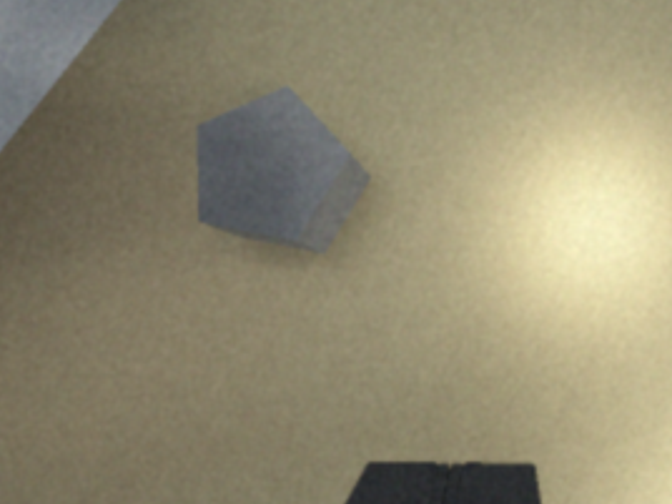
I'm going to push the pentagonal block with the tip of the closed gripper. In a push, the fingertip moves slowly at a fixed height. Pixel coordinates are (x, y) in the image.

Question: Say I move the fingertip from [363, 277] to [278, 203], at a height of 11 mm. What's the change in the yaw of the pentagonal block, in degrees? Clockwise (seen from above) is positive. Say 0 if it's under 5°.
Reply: 34
